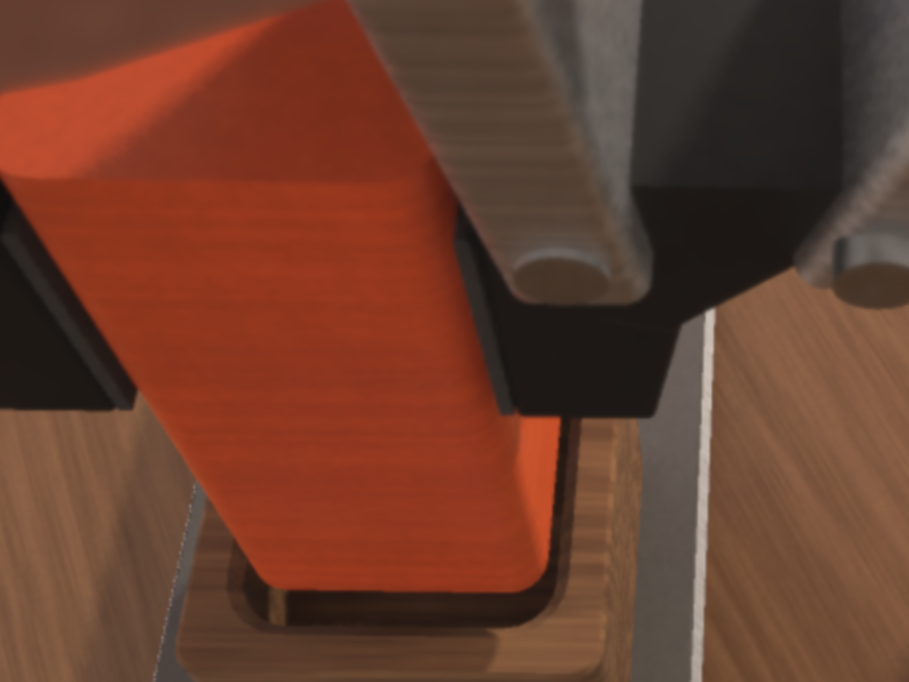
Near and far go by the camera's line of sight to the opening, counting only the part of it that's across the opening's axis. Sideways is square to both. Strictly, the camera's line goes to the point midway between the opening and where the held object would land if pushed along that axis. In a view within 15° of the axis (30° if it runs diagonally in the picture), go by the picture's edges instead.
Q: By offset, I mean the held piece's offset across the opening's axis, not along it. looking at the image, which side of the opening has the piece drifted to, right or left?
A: right
